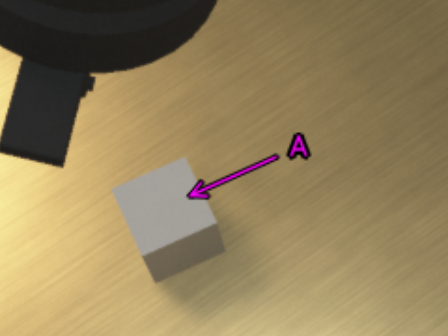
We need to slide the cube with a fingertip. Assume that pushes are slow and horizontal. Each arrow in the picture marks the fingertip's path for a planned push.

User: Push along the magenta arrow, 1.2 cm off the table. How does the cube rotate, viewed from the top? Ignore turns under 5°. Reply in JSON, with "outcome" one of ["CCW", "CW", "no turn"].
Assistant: {"outcome": "CCW"}
